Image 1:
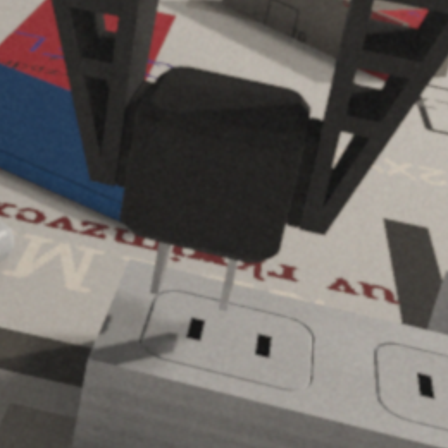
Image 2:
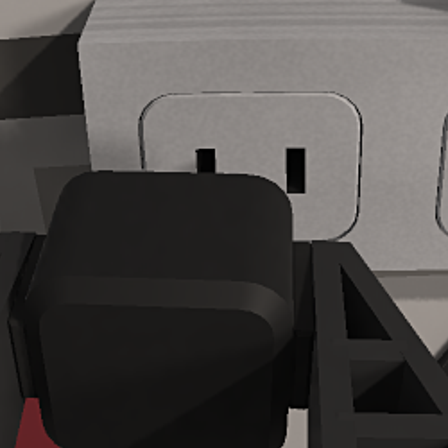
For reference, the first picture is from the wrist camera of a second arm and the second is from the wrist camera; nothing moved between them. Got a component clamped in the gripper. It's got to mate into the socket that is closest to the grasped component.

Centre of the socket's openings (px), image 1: (229,337)
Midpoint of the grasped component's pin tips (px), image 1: (190,294)
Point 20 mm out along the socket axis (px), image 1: (252,241)
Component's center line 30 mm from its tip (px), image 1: (219,147)
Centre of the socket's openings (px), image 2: (251,171)
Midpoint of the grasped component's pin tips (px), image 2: (187,188)
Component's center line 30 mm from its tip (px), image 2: (166,333)
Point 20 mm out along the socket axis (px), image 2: (249,252)
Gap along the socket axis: 6.1 mm
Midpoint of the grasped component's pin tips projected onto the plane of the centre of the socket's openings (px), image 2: (190,166)
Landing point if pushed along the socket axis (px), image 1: (184,323)

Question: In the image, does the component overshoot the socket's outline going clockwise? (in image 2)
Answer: Yes.

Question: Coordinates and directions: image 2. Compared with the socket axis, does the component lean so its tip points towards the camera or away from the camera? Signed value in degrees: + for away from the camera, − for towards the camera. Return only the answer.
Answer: -1.9

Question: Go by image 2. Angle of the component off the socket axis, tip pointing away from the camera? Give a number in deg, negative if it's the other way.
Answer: -1.9

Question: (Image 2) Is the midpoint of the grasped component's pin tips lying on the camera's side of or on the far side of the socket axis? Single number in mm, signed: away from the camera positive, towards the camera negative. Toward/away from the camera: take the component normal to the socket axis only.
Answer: -0.2

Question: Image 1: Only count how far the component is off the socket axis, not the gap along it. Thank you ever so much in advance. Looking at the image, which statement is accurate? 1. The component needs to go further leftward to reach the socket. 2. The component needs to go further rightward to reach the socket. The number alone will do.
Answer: 2

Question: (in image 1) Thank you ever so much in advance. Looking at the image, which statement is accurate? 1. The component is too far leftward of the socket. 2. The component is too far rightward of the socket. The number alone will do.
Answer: 1
